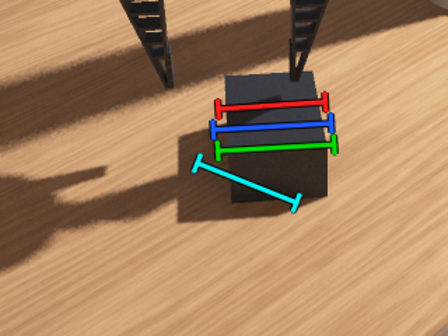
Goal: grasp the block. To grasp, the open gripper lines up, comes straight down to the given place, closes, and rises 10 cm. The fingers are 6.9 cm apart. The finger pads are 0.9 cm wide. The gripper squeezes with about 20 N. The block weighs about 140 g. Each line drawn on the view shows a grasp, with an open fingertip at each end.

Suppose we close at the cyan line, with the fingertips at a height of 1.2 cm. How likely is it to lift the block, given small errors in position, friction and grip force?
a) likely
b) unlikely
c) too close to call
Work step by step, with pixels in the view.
Open fingertips: [197, 163] and [296, 202]
Way in: clear.
The fingers overlap it by 2.4 cm from their tips.
They meet a corner or a slope.
That's too steep for friction to hold.
Answer: b
